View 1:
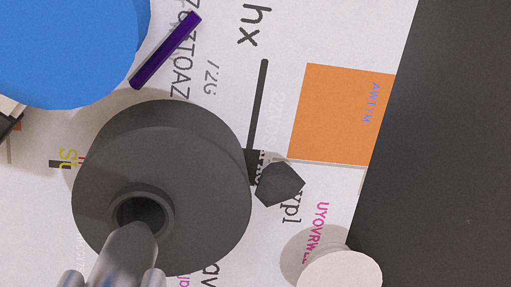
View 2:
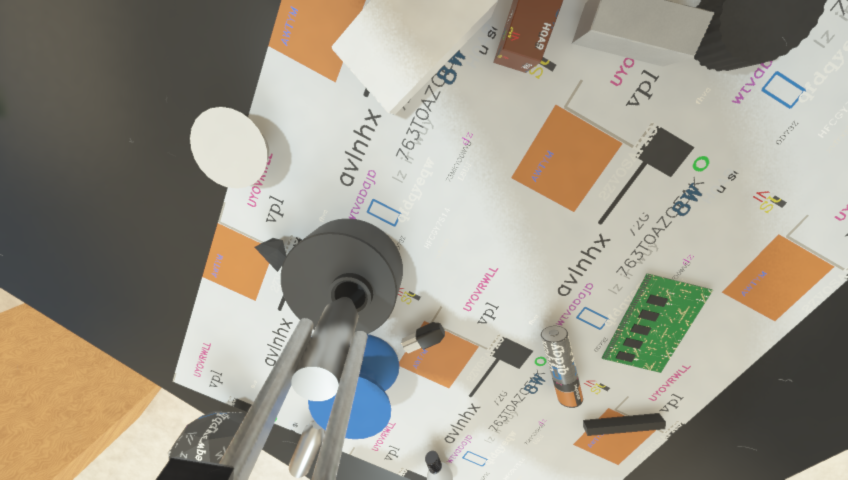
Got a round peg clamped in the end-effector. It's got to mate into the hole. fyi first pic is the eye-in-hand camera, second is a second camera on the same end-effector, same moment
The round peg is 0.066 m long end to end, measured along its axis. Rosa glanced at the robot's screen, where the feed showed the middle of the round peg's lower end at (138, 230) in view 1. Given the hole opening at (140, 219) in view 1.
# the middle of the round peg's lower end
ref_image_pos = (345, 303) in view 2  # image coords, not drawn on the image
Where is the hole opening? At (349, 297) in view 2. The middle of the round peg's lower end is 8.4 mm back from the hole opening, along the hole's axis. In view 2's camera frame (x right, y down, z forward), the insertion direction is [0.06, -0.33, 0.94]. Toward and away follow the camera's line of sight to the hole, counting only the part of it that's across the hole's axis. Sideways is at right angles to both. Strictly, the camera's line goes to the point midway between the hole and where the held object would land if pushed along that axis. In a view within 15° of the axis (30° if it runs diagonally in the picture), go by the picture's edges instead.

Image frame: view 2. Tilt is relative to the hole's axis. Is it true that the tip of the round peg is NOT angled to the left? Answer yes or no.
no
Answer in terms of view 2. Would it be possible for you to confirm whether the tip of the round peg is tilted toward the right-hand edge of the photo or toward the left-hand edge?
It is tilted toward the left-hand edge.
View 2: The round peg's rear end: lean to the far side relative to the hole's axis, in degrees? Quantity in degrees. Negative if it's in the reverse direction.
+1
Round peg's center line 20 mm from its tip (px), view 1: (127, 258)
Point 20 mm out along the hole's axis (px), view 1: (135, 247)
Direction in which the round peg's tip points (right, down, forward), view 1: [-0.02, -0.39, 0.92]
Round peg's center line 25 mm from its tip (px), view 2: (336, 328)
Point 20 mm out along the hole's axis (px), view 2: (340, 313)
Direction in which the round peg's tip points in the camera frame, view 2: [-0.02, -0.39, 0.92]
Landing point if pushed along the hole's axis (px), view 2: (349, 297)
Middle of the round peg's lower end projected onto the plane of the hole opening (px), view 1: (140, 219)
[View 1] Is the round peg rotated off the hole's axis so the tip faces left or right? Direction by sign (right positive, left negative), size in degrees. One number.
+6
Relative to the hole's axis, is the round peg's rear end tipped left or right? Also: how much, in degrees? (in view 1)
6° left
